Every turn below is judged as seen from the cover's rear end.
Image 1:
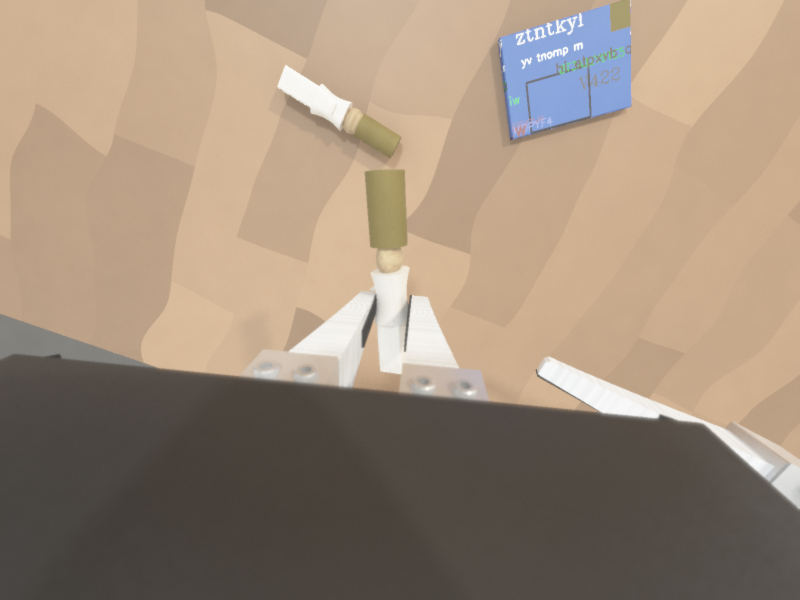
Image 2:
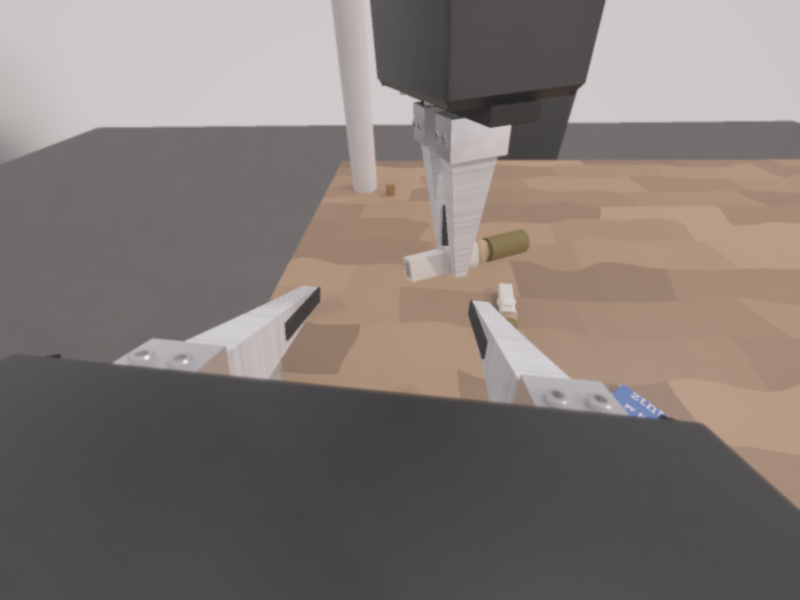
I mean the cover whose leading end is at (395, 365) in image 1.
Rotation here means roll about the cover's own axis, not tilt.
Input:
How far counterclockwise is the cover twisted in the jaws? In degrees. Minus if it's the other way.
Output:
-16
